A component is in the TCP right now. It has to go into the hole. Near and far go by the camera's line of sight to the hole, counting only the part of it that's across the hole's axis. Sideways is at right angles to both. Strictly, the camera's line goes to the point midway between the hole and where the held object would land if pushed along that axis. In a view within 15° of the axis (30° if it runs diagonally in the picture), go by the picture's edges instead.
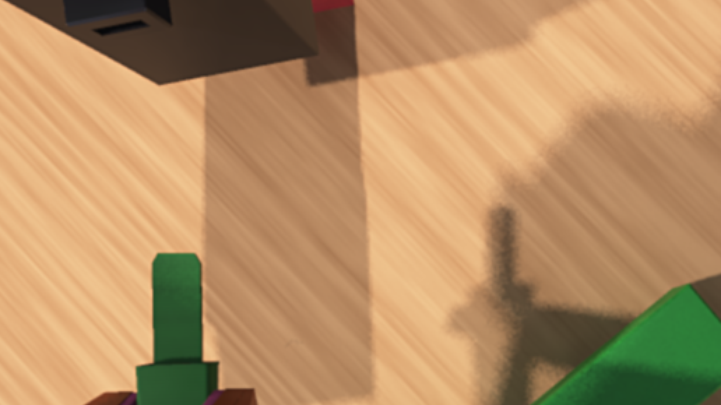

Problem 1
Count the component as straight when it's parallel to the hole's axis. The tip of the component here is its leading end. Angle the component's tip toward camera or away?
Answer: away

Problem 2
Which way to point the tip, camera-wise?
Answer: Away from the camera.

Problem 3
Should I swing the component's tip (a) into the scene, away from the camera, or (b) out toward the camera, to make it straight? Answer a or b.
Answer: a

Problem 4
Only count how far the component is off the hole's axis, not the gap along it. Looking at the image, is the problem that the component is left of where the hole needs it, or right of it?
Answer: It's right of it.

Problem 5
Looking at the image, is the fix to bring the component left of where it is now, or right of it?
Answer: The fix is to bring it left.

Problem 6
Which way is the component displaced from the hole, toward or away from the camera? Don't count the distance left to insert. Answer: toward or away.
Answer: away

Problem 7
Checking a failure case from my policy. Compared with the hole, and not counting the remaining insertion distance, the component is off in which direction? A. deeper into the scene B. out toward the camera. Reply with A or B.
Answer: A

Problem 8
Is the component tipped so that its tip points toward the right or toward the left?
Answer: Its tip points toward the right.

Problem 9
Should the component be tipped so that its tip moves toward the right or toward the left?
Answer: Its tip should move toward the left.
